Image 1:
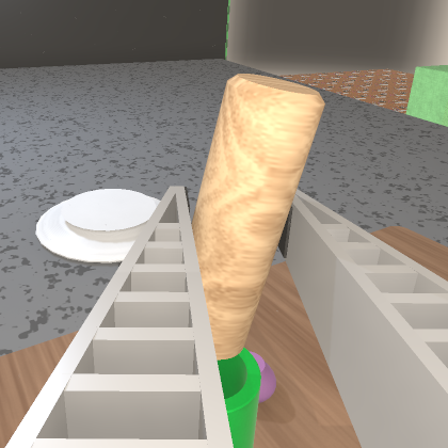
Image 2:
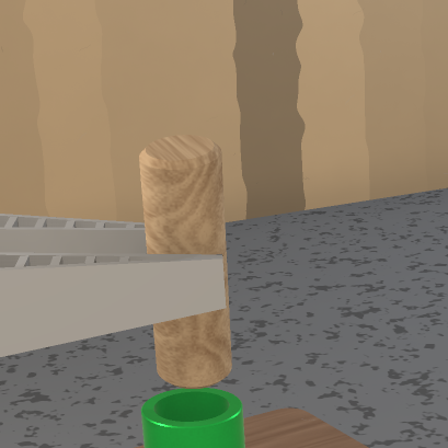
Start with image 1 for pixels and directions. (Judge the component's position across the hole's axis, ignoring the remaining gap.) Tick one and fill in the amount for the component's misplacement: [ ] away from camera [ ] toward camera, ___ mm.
Away from camera, 1.6 mm
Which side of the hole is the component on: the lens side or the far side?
the far side
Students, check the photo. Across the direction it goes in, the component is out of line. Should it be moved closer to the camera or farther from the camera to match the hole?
Closer
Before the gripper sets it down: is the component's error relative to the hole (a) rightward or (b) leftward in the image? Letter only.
b
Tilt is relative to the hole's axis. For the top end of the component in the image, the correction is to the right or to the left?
left
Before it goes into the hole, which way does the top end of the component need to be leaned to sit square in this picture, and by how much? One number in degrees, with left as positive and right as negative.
11°
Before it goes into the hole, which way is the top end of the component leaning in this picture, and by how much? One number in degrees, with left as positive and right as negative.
-11°
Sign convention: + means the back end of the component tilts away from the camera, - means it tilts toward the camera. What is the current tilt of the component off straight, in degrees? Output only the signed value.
+2
